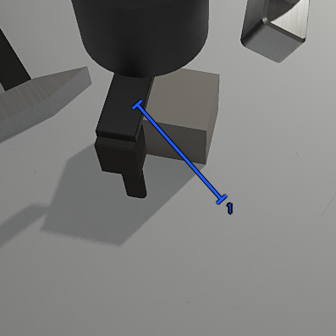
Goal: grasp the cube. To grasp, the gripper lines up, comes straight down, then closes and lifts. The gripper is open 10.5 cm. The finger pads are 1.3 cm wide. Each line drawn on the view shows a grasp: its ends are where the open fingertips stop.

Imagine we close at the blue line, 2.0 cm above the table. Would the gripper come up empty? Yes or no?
Yes
